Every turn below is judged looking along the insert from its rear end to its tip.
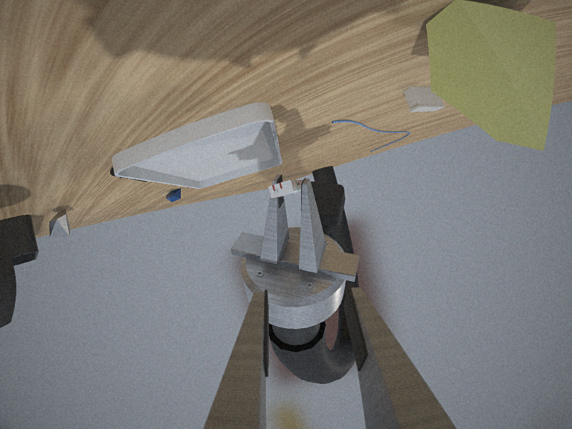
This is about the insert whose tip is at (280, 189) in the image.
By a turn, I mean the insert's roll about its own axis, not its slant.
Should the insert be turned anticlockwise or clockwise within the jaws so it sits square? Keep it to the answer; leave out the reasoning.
Anticlockwise
